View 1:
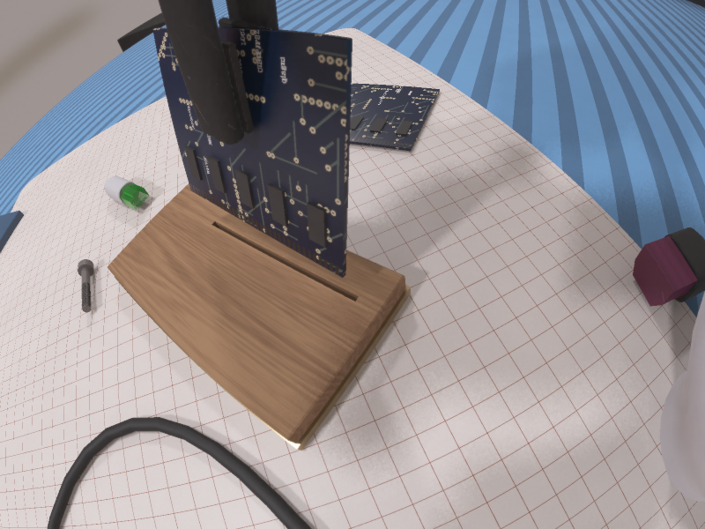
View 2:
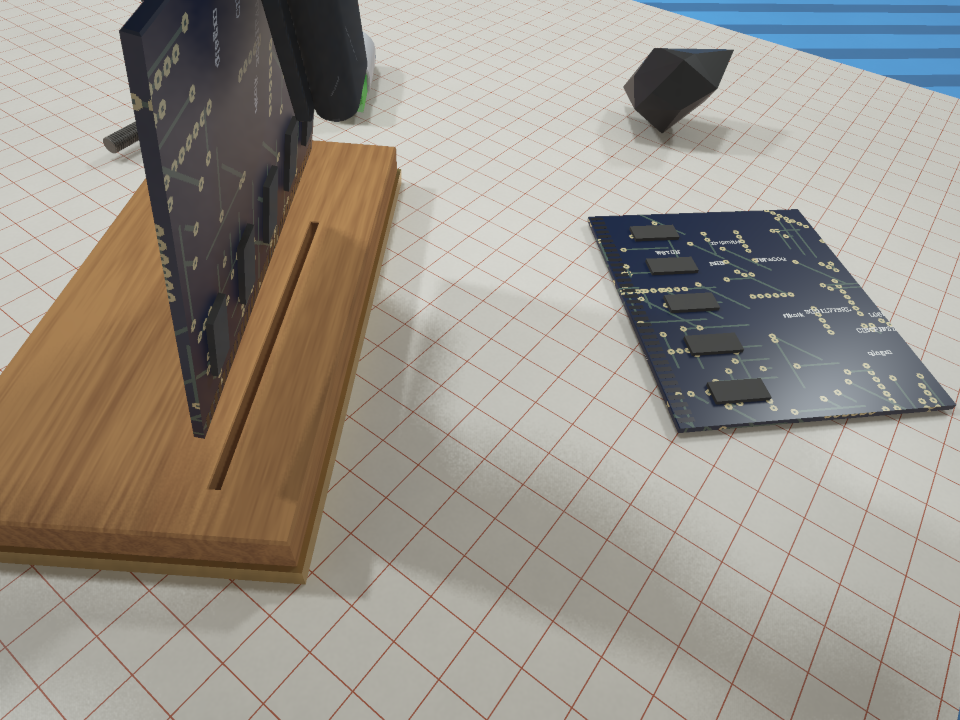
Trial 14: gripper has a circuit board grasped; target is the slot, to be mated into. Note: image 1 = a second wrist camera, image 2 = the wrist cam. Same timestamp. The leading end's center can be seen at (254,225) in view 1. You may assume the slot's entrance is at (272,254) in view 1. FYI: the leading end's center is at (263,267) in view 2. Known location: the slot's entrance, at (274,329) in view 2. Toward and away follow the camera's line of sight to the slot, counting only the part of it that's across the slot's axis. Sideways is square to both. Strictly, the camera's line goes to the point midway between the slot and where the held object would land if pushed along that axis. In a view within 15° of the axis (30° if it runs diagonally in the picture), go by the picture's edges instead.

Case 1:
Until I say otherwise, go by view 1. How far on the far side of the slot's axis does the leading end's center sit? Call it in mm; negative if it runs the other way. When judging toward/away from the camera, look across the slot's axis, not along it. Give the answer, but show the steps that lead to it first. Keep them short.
View 1: leading end at (254,225), slot at (272,254)
View 2: leading end at (263,267), slot at (274,329)
Let g be the gap along the axis, d the offset away from view 1's camera, and s the offset to the right in view 1
s ≈ -0.6 mm
In view 1 it looks 11.3 mm out along the axis: 0.69 g + 0.73 d = 11.3
In view 2 it looks 0.9 mm across the axis (right is positive): 0.75 d + 0.66 s = 0.9
Solving: g = 14.5 mm, d = 1.7 mm
Final answer: 1.7
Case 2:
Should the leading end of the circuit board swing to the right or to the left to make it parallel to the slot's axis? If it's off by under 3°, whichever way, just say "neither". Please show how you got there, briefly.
Leading end at (254,225)
50 mm back along its center line: (229,79)
If it were straight, that would be at (186,95)
The difference has a component of 46.0 px to the right
At about 3.99 px/mm, that's 46.0 / 3.99 = 11.5 mm
Its rear end leans asin(11.5 / 50) = 13° that way, so its leading end points to the left
Final answer: Right
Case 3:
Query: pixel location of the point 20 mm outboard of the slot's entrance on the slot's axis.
(251,217)
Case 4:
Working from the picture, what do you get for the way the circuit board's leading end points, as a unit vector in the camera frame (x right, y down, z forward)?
[-0.02, 0.69, 0.72]
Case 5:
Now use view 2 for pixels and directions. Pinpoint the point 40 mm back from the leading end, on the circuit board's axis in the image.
(263,69)
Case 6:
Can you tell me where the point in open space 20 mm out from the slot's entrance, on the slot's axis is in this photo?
(254,250)
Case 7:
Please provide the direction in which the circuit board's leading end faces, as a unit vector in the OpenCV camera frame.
[-0.26, 0.57, 0.78]
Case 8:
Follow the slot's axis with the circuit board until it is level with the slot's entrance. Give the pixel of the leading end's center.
(277,323)
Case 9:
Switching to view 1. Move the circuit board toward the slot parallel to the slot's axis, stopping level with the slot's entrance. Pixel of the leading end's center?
(269,252)
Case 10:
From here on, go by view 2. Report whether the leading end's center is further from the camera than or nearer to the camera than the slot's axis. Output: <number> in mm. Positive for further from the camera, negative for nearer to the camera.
1.5
